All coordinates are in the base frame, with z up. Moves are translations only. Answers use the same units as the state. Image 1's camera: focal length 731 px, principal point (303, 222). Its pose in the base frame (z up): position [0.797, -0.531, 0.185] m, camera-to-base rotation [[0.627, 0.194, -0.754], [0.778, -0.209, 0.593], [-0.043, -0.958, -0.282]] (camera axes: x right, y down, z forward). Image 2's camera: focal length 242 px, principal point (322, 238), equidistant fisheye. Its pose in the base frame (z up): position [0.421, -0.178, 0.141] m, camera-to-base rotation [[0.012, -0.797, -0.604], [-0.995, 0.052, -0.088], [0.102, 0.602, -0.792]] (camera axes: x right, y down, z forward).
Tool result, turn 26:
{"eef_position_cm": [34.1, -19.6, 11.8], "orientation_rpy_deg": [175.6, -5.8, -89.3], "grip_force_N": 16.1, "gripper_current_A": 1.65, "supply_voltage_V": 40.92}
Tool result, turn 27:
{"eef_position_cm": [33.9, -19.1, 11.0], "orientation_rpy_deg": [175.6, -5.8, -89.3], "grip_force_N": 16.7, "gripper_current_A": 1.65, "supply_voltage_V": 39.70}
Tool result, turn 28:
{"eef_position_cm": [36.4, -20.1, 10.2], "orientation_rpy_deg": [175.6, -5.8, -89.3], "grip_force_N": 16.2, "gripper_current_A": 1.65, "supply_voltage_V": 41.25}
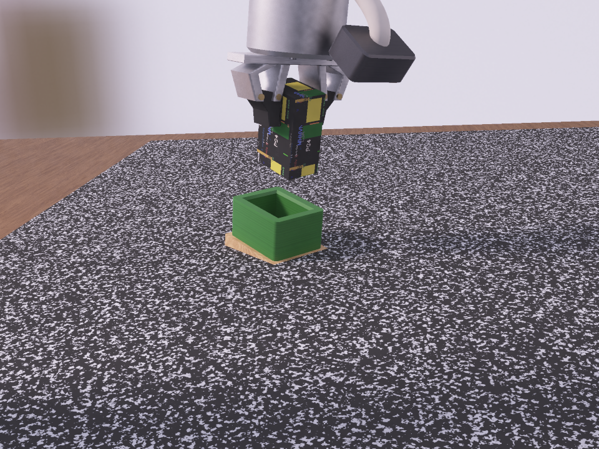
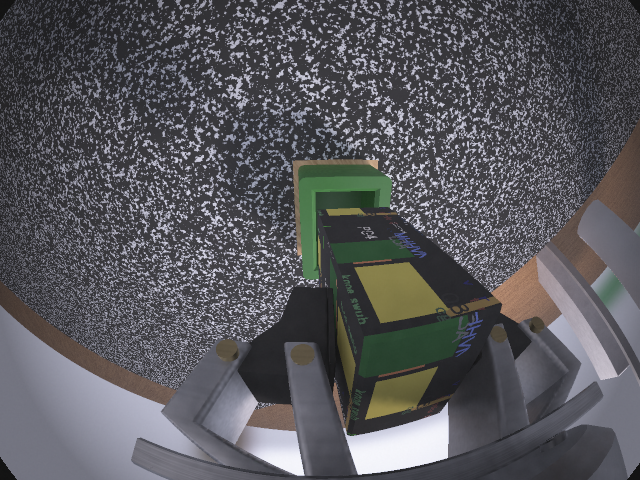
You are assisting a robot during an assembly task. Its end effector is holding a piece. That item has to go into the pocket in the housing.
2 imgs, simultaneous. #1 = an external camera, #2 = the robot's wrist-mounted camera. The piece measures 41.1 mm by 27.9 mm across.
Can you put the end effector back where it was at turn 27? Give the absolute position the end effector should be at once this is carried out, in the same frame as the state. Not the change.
[33.9, -19.1, 11.0]
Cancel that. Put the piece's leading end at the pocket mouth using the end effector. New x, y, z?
[35.4, -20.4, 7.2]
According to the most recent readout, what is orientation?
[175.6, -5.8, -89.3]
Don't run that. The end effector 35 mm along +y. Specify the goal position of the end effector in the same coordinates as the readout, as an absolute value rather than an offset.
[36.4, -16.6, 10.2]
